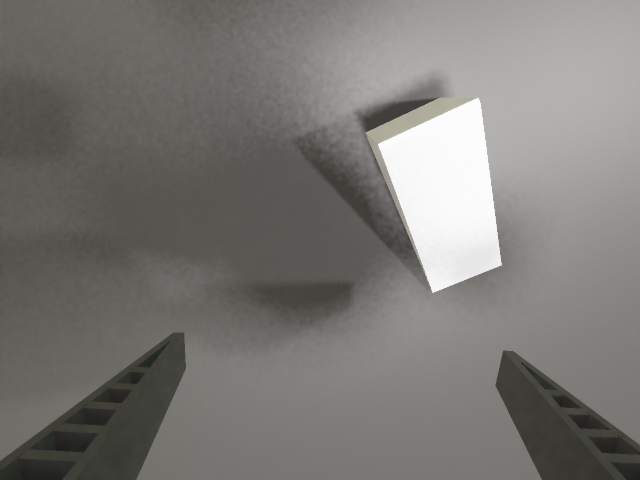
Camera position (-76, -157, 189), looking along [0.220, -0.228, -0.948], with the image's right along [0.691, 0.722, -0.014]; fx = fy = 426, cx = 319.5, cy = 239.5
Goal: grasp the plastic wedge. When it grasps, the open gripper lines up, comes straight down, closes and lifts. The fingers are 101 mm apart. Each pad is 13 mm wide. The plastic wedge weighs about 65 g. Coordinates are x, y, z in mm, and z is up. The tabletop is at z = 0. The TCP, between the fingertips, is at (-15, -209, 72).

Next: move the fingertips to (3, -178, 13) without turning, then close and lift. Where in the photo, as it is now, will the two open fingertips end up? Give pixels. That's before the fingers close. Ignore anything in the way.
(300, 260) and (528, 273)

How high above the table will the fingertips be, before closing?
13 mm

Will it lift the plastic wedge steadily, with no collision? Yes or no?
No

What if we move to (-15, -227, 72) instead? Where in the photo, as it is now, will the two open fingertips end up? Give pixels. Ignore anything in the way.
(148, 383) and (453, 400)

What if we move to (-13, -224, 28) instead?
(196, 315) and (432, 328)
